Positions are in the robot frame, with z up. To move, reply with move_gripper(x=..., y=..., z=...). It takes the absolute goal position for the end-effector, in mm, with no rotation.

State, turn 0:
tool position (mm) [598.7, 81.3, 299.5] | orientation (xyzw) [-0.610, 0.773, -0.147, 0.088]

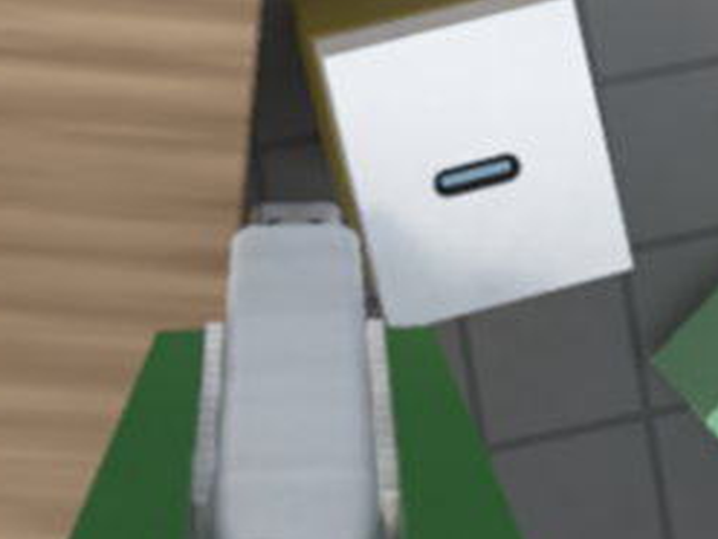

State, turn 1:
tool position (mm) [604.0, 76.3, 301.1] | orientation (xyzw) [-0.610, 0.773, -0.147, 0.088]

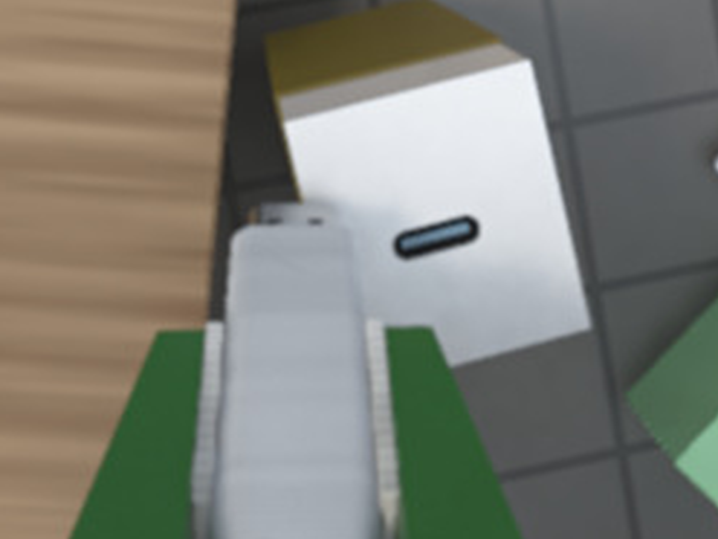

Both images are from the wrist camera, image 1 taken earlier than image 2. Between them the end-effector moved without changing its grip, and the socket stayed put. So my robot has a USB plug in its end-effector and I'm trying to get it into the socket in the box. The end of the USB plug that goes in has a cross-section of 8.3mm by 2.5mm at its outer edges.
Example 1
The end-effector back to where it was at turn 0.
move_gripper(x=598.7, y=81.3, z=299.5)

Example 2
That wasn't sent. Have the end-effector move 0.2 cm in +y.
move_gripper(x=604.0, y=78.3, z=301.1)

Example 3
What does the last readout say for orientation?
[-0.610, 0.773, -0.147, 0.088]
